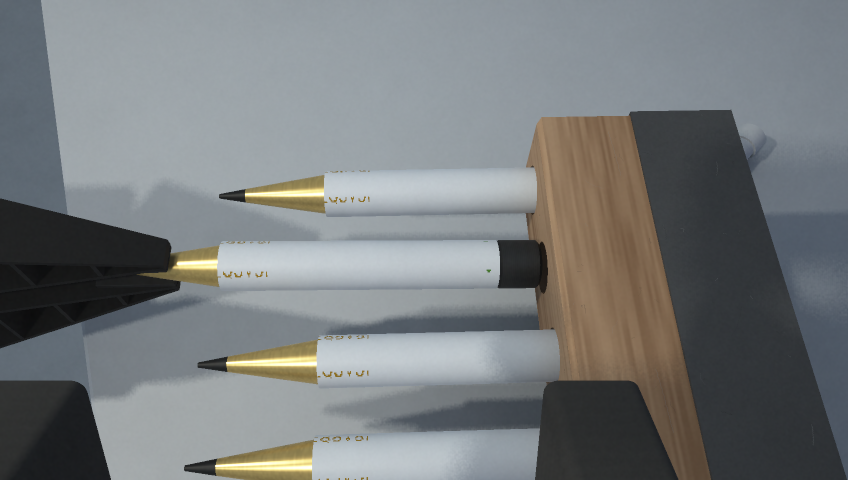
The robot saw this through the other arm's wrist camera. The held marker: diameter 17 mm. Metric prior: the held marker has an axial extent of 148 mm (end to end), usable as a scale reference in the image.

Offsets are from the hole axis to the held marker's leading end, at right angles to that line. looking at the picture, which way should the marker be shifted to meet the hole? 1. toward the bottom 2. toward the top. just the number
1
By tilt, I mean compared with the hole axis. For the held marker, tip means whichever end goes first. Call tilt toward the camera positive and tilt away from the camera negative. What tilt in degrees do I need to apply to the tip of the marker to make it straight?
+3°
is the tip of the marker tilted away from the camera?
yes
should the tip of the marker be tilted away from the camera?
no
